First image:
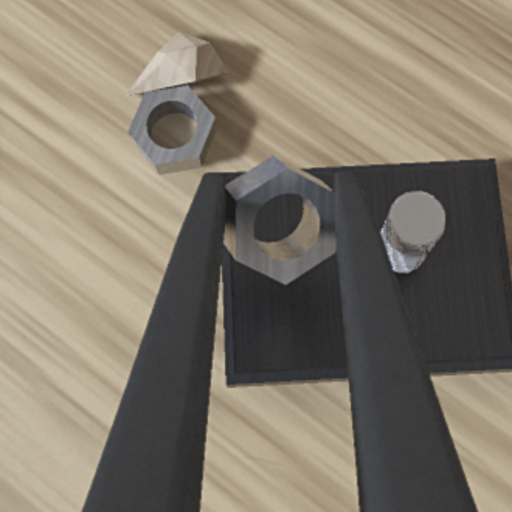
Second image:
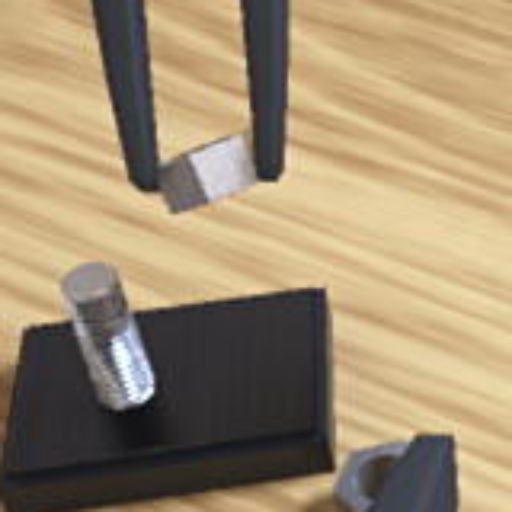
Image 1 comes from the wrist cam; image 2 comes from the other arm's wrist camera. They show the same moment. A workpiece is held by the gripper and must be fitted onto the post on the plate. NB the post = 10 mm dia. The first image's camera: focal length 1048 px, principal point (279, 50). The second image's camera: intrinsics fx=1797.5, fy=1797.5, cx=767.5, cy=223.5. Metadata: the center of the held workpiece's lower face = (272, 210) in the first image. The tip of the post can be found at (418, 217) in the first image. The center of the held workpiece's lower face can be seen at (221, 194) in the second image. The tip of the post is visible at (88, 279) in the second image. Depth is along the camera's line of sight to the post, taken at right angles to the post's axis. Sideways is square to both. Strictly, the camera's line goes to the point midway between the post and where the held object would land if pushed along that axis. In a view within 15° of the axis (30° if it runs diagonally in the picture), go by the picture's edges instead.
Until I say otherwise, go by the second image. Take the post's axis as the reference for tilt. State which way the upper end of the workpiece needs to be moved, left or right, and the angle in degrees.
Right, 7 degrees
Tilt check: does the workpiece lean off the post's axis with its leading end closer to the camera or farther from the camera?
closer
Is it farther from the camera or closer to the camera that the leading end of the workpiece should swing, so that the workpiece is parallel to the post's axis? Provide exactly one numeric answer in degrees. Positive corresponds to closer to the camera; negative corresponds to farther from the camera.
-33
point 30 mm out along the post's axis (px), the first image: (443, 173)
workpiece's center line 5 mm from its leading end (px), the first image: (280, 220)
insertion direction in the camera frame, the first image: [0.00, 0.37, 0.93]
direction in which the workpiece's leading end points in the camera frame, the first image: [-0.27, -0.15, 0.95]
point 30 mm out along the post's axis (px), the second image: (41, 142)
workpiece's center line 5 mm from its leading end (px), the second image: (209, 167)
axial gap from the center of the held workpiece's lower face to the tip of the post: 14.2 mm
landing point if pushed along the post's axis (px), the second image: (238, 256)
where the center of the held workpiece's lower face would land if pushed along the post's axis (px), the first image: (272, 229)
